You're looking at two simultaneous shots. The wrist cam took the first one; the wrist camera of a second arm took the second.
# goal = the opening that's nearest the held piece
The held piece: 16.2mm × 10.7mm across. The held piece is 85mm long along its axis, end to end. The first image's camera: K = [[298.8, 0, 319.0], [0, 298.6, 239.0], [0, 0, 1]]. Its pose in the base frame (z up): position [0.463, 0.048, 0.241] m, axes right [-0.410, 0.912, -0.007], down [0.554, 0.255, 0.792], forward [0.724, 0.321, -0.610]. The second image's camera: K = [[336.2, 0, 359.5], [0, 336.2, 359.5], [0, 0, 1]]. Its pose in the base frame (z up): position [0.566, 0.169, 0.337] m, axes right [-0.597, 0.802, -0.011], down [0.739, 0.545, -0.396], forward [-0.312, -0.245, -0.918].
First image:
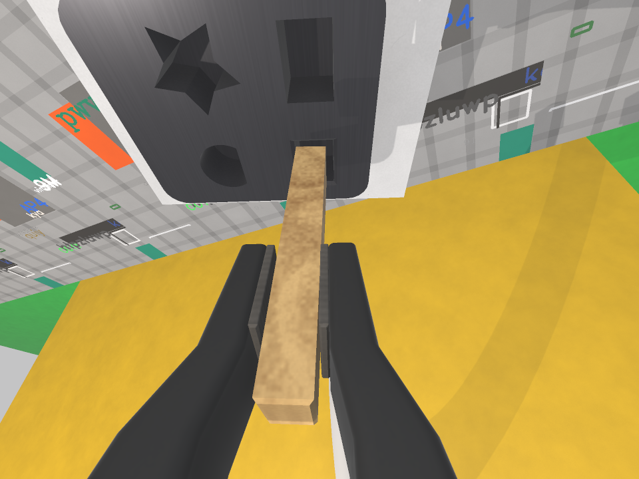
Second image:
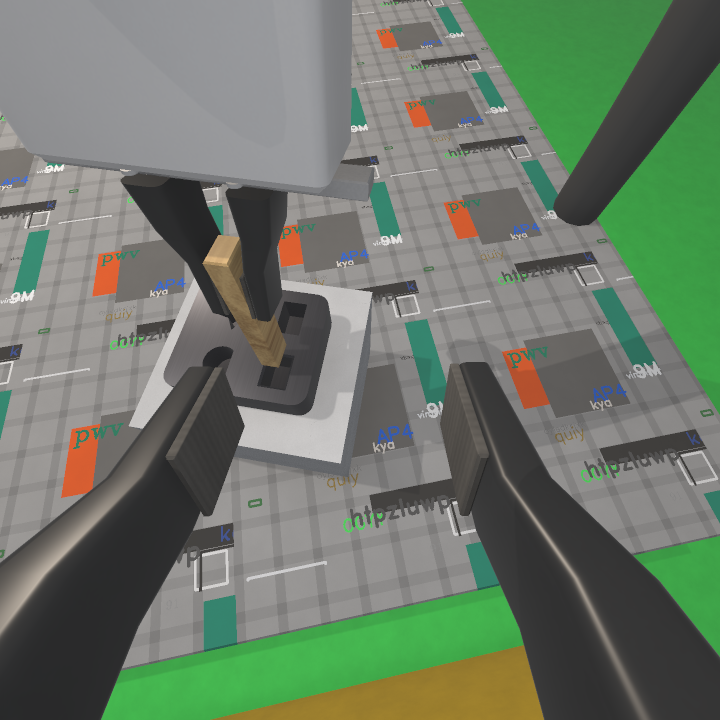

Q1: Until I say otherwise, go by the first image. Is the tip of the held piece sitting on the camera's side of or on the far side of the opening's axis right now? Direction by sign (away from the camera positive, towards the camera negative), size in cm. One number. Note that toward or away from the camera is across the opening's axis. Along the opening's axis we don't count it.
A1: -0.66
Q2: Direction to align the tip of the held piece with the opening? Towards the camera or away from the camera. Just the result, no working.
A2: Away
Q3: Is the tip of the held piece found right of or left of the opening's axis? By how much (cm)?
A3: Left, 0.12 cm
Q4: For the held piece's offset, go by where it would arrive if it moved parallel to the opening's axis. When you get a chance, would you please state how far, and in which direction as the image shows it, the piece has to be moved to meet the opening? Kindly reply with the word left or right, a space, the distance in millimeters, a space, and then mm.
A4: right 1.2 mm
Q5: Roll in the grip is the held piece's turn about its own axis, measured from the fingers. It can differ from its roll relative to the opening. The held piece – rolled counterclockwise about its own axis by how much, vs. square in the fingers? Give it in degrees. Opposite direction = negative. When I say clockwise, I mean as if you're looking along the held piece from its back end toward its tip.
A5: 0
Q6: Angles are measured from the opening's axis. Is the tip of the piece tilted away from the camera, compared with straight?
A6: Yes
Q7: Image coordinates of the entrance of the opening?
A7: (315, 164)
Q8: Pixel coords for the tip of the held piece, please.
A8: (312, 164)
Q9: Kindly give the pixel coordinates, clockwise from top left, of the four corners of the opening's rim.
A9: (293, 143), (333, 141), (334, 182), (299, 183)
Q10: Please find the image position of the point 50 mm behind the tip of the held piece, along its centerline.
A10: (302, 269)
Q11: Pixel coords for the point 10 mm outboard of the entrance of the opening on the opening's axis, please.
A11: (314, 180)
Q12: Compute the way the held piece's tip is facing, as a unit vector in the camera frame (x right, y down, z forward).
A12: [0.04, -0.73, 0.68]
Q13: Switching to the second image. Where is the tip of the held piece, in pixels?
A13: (274, 355)
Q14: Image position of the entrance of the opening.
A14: (276, 370)
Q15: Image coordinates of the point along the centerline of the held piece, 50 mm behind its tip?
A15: (249, 304)
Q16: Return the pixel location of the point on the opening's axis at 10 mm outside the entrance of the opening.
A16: (272, 364)
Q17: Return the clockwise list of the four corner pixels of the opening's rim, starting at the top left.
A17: (268, 353), (292, 357), (283, 388), (259, 384)
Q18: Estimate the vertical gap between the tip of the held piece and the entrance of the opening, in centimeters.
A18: 0.87 cm
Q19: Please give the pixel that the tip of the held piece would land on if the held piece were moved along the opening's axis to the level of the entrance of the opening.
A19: (278, 360)
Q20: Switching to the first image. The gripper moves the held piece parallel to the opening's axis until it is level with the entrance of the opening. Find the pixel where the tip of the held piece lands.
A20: (312, 150)
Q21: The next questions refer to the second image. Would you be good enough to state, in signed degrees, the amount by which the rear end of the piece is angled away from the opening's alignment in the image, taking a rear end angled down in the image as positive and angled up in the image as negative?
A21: -6°
